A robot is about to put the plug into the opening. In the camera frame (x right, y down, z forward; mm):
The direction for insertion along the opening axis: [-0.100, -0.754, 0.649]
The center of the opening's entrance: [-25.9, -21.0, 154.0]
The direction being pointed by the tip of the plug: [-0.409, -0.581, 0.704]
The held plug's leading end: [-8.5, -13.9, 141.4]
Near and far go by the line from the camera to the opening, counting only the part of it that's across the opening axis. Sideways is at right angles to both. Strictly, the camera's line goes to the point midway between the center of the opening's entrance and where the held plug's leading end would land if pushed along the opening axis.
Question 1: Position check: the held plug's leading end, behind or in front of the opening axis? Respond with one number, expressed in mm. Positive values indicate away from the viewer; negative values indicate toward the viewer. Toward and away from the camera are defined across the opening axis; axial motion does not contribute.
-6
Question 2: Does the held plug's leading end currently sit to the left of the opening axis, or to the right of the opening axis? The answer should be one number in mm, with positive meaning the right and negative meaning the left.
16
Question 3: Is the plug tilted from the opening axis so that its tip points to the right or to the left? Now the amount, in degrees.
18° left
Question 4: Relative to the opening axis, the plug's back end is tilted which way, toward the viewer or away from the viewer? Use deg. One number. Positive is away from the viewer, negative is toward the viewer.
-11
